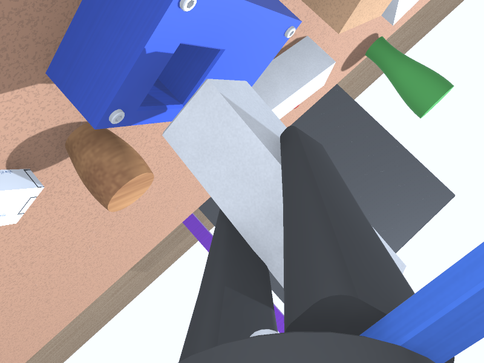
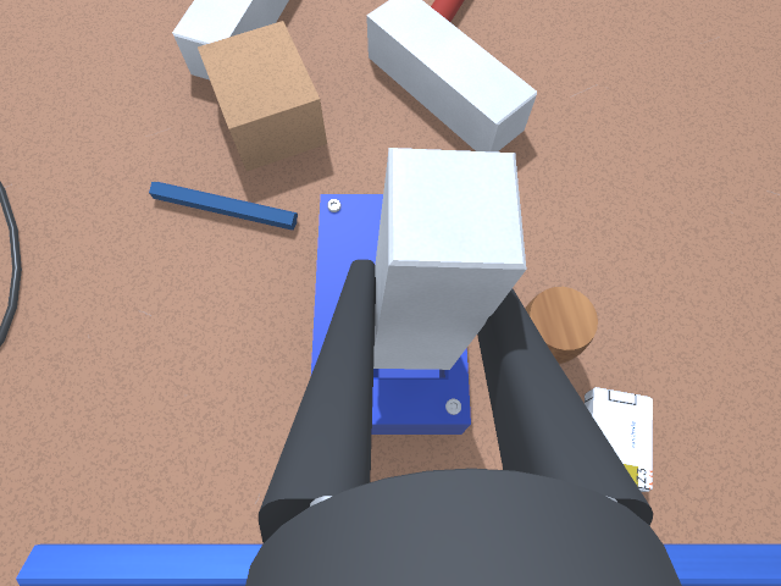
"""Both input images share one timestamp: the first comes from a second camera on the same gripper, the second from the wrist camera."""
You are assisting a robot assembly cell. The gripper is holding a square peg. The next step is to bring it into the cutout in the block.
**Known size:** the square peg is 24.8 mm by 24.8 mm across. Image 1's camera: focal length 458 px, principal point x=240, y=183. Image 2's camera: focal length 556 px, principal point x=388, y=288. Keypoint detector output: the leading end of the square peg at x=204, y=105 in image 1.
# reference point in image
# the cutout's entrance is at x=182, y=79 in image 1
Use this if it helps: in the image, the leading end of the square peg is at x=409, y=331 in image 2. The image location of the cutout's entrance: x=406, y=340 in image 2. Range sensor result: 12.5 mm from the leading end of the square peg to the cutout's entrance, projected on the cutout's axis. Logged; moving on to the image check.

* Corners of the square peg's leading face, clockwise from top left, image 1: x=206, y=78, x=242, y=80, x=202, y=127, x=163, y=131
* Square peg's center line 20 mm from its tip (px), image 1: x=241, y=150
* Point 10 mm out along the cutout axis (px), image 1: x=201, y=99
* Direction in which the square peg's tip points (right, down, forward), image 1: [-0.62, -0.76, 0.19]
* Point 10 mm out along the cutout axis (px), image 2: x=407, y=331
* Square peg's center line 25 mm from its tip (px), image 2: x=419, y=305
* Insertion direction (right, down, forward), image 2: [0.00, 0.38, 0.93]
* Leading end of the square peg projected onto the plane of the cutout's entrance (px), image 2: x=408, y=342
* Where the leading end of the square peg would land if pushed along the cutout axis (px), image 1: x=180, y=80
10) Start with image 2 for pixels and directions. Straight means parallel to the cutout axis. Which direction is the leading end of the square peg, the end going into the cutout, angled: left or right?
left
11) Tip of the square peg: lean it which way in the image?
Right
